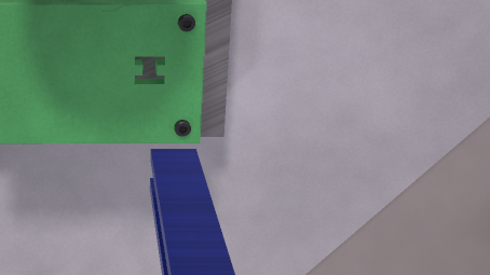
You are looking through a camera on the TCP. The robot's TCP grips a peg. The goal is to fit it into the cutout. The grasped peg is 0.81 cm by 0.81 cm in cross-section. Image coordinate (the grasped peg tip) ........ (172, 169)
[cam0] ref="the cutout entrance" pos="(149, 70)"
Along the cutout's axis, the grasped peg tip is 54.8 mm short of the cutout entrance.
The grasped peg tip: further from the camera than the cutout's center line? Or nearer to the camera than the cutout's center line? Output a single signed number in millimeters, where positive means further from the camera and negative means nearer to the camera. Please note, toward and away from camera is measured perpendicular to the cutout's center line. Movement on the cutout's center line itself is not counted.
-6

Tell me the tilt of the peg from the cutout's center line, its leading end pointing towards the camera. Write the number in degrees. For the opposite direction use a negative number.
0.0

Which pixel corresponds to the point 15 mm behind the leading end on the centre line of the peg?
(185, 228)

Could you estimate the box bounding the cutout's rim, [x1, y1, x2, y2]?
[134, 56, 165, 84]

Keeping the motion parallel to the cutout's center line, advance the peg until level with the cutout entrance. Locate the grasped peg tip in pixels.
(145, 51)

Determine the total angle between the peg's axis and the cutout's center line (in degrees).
0.3
